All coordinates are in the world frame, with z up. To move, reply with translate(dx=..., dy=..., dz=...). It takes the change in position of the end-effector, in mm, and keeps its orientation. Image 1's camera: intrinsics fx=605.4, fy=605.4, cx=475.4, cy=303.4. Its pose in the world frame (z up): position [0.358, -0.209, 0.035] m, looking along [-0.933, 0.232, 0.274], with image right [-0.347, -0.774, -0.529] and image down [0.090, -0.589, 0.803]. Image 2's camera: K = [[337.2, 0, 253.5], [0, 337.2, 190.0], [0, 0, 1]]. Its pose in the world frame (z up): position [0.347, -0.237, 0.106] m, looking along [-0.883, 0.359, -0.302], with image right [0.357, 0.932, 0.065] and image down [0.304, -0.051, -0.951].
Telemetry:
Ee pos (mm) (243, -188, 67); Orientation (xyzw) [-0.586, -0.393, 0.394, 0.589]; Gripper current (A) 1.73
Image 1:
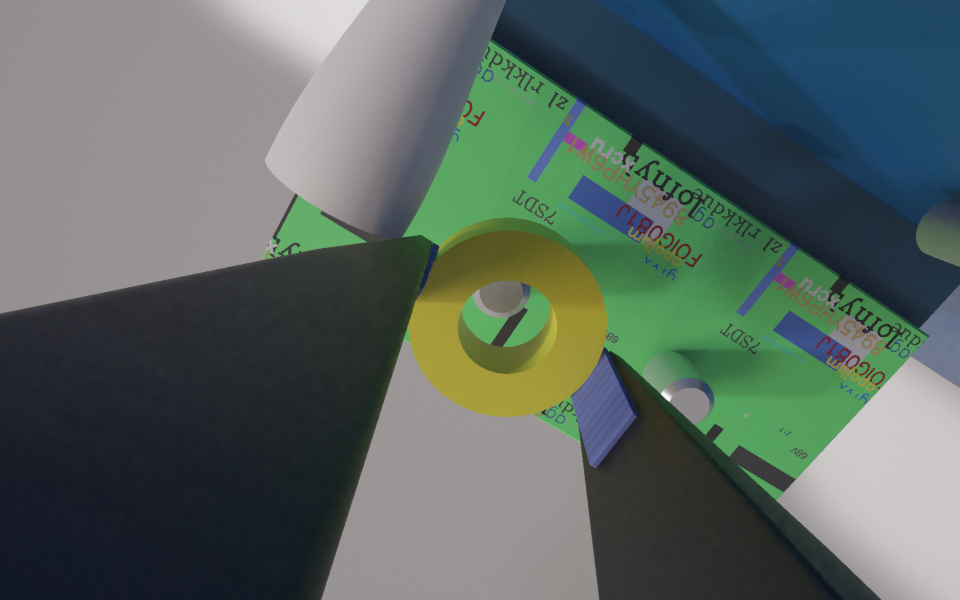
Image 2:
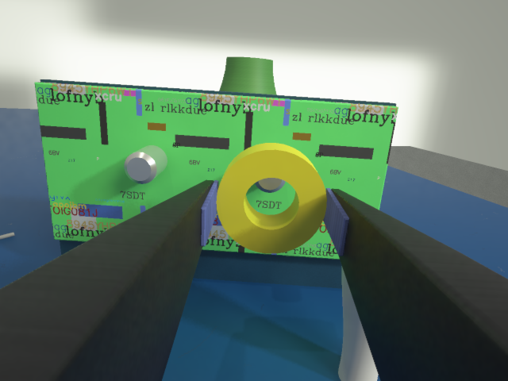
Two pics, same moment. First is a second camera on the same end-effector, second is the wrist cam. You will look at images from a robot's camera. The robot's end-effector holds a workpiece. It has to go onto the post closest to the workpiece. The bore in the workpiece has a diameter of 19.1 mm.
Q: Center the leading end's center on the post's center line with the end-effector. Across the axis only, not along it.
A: translate(dx=0, dy=0, dz=1)
